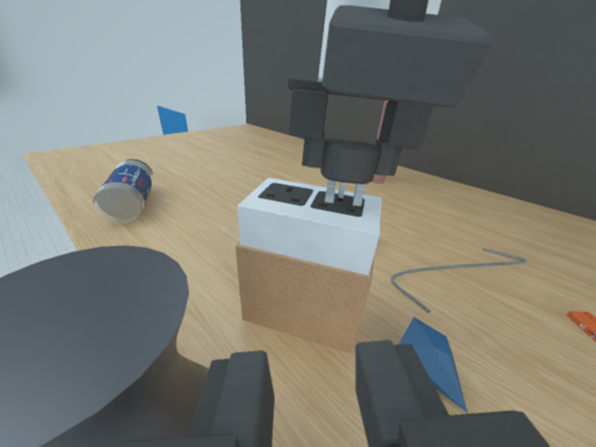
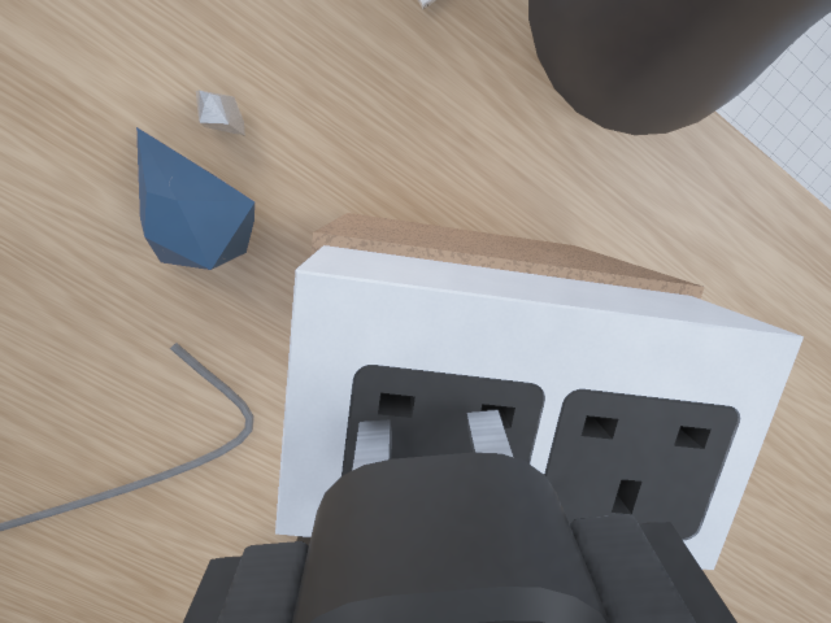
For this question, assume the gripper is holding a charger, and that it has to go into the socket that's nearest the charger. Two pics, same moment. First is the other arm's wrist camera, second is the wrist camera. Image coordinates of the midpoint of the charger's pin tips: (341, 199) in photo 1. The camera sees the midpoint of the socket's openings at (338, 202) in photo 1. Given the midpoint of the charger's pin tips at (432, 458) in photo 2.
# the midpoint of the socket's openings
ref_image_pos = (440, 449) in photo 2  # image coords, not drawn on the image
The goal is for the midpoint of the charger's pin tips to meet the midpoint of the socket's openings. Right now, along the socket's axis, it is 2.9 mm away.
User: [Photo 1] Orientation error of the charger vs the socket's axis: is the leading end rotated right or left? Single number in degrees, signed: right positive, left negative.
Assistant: -1
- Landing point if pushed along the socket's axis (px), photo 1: (340, 202)
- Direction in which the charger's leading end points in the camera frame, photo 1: [-0.10, 0.90, 0.42]
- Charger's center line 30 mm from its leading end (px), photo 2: (443, 593)
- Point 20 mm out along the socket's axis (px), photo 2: (451, 512)
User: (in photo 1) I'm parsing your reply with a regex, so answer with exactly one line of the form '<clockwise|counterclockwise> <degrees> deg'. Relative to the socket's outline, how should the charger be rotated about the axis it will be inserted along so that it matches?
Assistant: clockwise 13 deg
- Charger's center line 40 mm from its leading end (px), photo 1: (350, 150)
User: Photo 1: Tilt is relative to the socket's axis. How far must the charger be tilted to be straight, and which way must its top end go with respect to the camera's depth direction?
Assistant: 8 degrees, top end toward the camera
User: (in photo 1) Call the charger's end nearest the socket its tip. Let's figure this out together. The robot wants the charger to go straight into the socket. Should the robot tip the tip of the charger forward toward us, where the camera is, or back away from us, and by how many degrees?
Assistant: Back away from us, 8 degrees.
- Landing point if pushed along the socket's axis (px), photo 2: (431, 451)
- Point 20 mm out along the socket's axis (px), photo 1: (342, 180)
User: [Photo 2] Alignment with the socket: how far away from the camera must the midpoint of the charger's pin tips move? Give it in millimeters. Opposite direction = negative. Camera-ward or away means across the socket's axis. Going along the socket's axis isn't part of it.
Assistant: -0.1
